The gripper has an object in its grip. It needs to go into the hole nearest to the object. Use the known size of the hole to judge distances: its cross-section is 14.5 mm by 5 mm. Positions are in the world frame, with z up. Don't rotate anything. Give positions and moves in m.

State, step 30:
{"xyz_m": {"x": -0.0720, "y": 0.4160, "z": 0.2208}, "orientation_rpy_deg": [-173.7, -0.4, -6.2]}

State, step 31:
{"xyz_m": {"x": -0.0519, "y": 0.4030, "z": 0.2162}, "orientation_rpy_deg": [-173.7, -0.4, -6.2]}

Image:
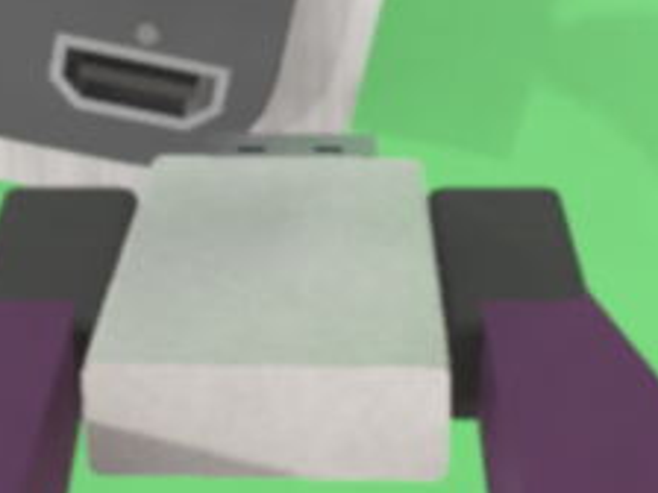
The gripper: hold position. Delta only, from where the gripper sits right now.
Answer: {"x": 0.0000, "y": 0.0000, "z": 0.0000}

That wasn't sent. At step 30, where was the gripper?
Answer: {"x": -0.0720, "y": 0.4160, "z": 0.2208}

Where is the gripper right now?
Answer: {"x": -0.0519, "y": 0.4030, "z": 0.2162}
